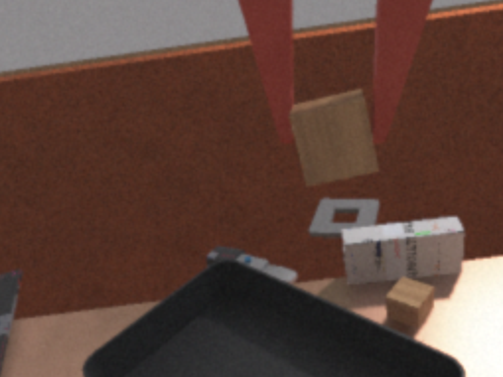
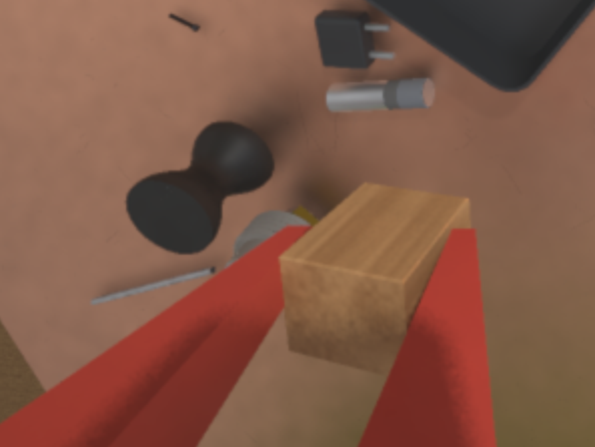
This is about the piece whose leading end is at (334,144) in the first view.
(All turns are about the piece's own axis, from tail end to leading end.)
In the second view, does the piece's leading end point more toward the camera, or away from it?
away

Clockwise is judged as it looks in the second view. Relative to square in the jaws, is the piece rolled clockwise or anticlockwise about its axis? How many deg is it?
clockwise, 13°

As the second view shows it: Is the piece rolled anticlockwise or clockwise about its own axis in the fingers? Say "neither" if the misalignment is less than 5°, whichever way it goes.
clockwise

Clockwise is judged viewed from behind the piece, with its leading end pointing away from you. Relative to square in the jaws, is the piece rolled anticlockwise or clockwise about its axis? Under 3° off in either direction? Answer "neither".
clockwise
